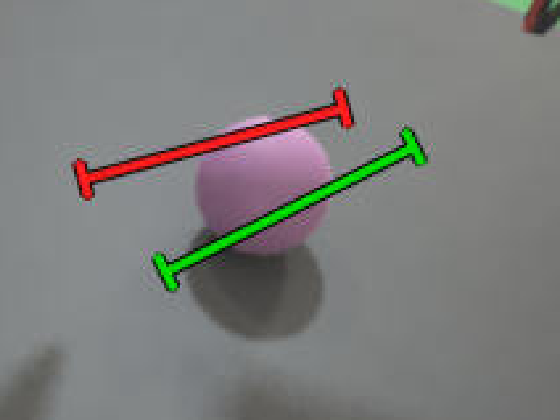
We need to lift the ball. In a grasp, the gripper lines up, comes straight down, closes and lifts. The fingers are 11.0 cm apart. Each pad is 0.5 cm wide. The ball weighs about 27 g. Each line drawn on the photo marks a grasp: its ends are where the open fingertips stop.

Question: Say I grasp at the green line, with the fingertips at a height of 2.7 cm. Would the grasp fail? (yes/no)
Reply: yes
